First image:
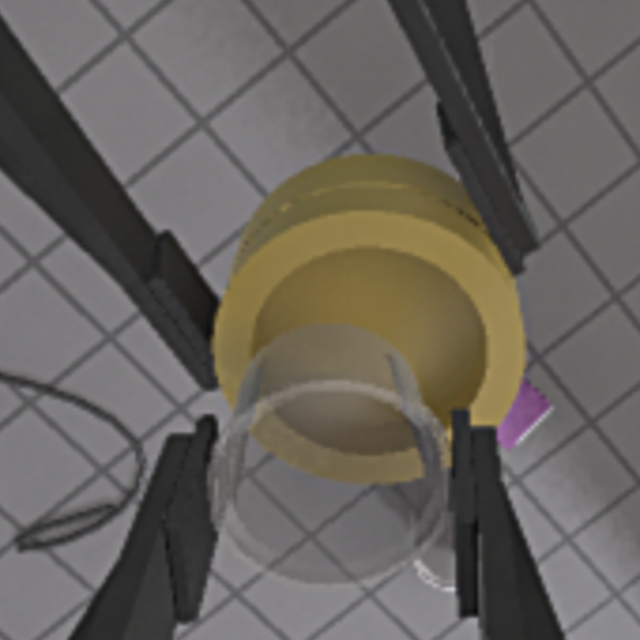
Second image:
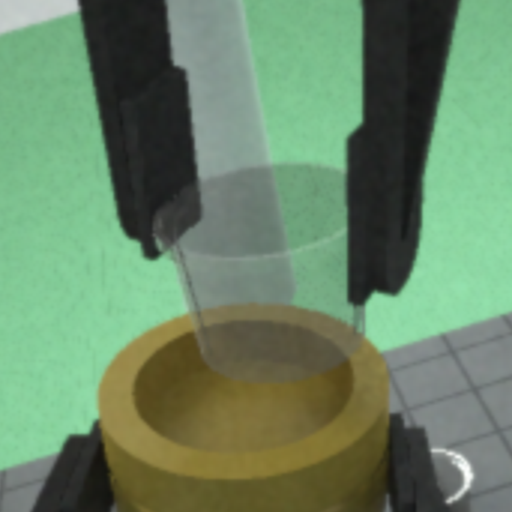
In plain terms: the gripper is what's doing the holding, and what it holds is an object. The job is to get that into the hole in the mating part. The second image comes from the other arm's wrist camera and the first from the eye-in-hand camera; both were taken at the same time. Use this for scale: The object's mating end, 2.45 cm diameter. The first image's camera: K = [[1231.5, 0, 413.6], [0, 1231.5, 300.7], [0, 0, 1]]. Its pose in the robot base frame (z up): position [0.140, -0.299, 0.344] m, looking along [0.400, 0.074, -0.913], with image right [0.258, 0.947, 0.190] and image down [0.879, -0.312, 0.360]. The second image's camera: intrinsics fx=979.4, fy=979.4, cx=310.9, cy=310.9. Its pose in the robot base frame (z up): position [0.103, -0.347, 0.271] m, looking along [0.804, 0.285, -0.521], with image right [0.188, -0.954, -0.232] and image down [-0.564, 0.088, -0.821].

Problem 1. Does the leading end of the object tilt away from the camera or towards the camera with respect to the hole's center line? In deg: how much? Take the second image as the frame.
2 deg towards
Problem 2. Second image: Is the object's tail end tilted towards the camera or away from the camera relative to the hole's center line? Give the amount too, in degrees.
2 deg away
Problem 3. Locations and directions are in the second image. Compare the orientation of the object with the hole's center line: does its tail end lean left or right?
Left
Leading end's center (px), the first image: (328, 403)
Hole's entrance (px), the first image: (369, 355)
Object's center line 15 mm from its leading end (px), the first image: (331, 463)
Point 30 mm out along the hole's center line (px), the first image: (363, 477)
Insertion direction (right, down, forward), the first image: [-0.01, -0.45, 0.90]
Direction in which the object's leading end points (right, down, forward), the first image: [-0.09, -0.43, 0.90]
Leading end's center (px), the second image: (282, 334)
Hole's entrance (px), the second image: (243, 380)
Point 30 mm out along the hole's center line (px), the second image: (229, 202)
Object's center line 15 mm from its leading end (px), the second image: (269, 244)
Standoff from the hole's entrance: 8.0 mm
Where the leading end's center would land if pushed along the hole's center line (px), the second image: (285, 377)
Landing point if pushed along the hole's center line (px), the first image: (331, 374)
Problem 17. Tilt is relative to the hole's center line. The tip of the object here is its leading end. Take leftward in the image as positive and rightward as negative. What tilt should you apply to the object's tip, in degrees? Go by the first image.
-5°
